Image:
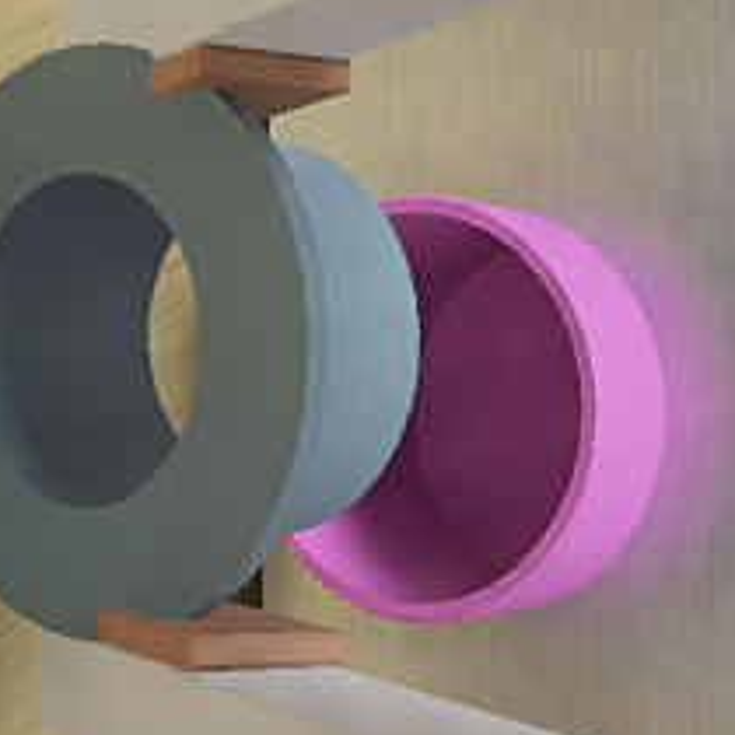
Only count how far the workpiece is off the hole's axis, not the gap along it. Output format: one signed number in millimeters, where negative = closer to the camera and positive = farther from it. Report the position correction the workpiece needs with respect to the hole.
1.8
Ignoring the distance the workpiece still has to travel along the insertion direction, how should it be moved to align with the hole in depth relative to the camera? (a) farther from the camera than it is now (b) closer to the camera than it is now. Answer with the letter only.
a
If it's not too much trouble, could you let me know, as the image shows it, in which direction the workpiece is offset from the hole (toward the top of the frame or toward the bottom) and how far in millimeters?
Toward the top of the frame, 4.9 mm
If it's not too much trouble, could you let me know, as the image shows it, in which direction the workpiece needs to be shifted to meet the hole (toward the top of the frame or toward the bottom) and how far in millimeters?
Toward the bottom of the frame, 4.9 mm
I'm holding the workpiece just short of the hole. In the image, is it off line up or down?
up
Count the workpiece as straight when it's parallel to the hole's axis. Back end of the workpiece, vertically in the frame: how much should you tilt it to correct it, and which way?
3.5°, up
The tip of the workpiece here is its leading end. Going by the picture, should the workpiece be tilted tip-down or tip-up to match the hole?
tip-down
